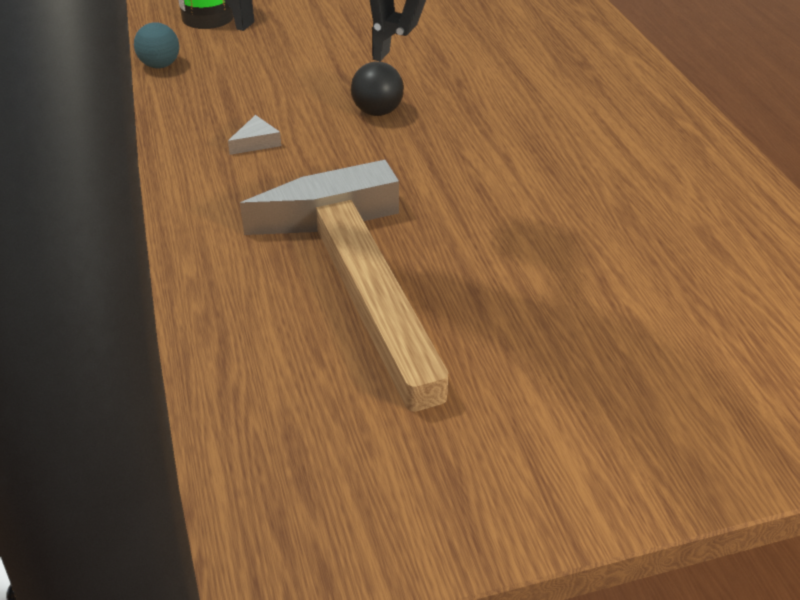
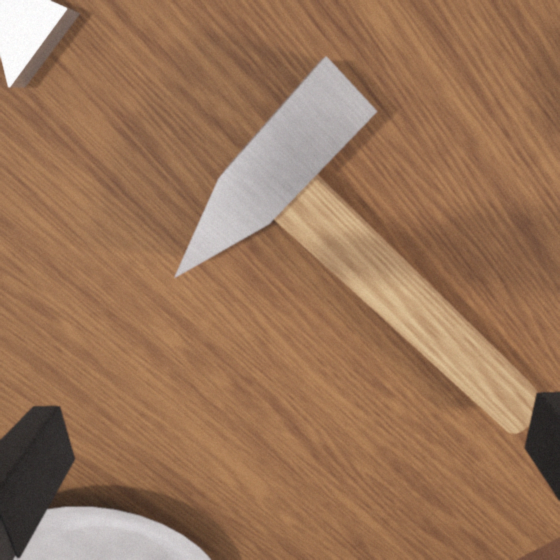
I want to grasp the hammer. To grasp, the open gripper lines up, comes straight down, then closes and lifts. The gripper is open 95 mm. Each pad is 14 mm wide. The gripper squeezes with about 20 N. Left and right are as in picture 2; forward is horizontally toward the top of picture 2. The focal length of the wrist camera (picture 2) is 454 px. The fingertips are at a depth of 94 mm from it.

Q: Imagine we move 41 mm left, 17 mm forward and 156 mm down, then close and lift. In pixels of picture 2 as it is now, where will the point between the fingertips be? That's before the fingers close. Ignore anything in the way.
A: [207, 186]

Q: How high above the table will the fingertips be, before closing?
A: 10 mm

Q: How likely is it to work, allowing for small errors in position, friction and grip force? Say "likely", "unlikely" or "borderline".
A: unlikely
